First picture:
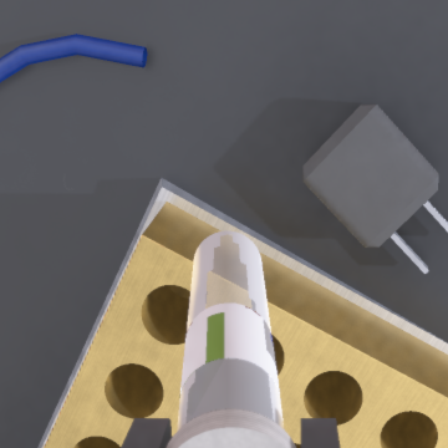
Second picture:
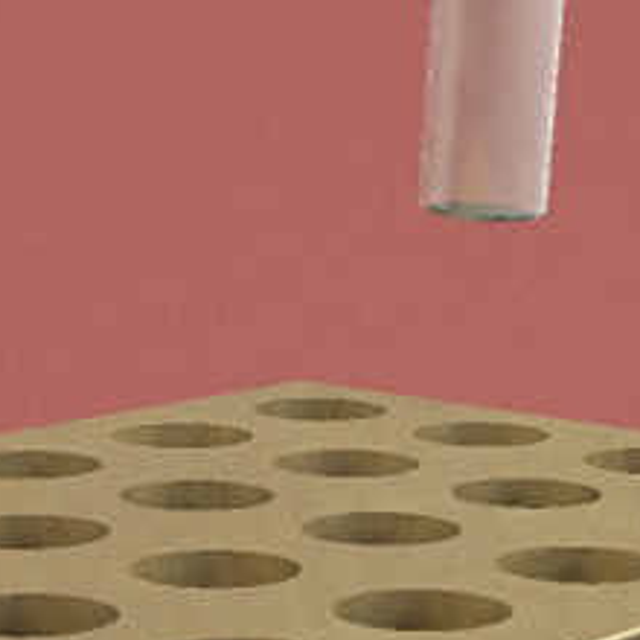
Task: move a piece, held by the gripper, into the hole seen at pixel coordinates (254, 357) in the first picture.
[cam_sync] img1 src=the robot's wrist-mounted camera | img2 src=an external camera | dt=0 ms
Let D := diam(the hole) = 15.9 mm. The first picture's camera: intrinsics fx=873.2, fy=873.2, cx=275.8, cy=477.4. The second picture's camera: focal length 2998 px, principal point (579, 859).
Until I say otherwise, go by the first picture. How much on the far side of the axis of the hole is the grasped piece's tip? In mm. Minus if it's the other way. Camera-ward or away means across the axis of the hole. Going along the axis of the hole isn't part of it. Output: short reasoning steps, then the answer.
The first picture: tip at (227, 263), hole at (254, 357)
The second picture: tip at (481, 212), hole at (480, 434)
Let g be the gap along the axis, d the offset away from the first picture's camera, and s the offset to the right in the first picture
s ≈ -10.4 mm
In the first picture it looks -20.1 mm out along the axis: 0.33 g + 0.94 d + 0.06 s = -20.1
In the second picture it looks 26.7 mm out along the axis: 0.98 g - 0.17 d - 0.06 s = 26.7
Solving: g = 21.7 mm, d = -28.3 mm
Answer: -28.3

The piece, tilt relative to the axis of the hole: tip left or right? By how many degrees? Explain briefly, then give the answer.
Tip at (227, 263)
50 mm back along its center line: (229, 346)
If it were straight, that would be at (208, 331)
The difference has a component of 22.7 px right
At about 5.75 px/mm, that's 22.7 / 5.75 = 3.9 mm
Its rear end leans asin(3.9 / 50) = 4° that way, so its tip points left
Answer: Left, 4°

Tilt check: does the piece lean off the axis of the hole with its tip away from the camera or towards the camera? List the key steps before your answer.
If it were straight, the piece would be seen about 14° from end-on
It's seen about 16° from end-on
Its rear end leans 16 - 14 = 2° away from the camera, so its tip points towards the camera
Answer: Towards
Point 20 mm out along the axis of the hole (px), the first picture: (251, 385)
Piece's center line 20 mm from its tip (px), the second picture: (494, 42)
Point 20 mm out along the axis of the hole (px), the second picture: (483, 256)
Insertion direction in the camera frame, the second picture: [-0.03, 0.95, 0.31]
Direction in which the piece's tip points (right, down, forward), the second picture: [-0.09, 0.93, 0.37]
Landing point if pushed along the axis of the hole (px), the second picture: (478, 391)
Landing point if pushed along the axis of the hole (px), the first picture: (233, 243)
